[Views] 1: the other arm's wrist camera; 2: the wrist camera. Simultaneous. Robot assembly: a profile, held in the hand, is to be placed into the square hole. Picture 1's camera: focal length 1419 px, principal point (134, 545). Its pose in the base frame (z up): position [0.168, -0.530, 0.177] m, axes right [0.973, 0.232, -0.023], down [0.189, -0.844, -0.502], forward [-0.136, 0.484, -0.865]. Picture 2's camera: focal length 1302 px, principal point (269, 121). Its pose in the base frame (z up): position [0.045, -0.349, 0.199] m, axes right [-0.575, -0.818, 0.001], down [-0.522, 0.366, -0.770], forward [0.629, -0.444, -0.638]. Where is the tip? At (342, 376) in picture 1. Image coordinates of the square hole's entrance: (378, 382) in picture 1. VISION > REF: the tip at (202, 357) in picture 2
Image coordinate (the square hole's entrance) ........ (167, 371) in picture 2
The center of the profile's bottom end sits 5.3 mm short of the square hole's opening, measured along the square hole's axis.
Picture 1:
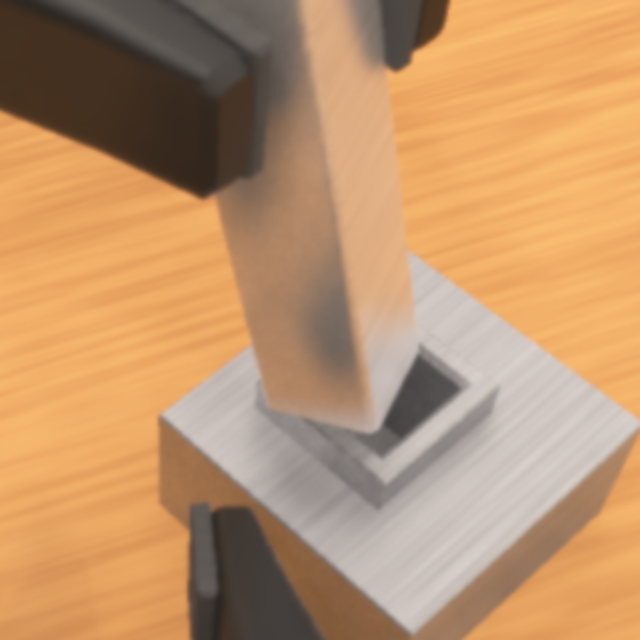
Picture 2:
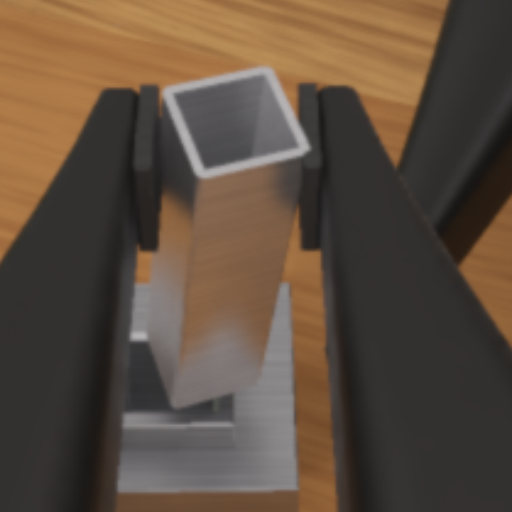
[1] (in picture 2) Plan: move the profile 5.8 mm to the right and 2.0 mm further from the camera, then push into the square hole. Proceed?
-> Not yet. That move goes the wrong way. Tilt the profile's upper end 5 deg to the left and 12 deg further from the camera, pivoting on its tip. Roll it 20 deg clockwise, as seen from its upper end. Move the profile 5.8 mm to the left and 2.0 mm further from the camera. Then slide it straight in.
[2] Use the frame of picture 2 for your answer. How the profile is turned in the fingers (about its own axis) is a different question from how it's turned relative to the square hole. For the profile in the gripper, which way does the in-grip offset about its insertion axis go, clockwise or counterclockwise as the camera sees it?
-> counterclockwise
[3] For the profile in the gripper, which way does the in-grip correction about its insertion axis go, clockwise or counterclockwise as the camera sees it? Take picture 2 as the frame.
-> clockwise
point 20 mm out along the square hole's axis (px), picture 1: (400, 279)
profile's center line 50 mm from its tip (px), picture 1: (281, 39)
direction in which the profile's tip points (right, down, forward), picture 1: [0.24, 0.56, 0.80]
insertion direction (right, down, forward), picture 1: [0.02, 0.50, 0.86]
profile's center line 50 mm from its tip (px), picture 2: (227, 177)
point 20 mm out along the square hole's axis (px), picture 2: (161, 289)
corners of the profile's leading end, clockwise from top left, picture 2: (144, 330), (230, 307), (261, 384), (172, 410)
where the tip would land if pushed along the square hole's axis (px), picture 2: (203, 378)
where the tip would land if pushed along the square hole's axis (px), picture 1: (338, 401)
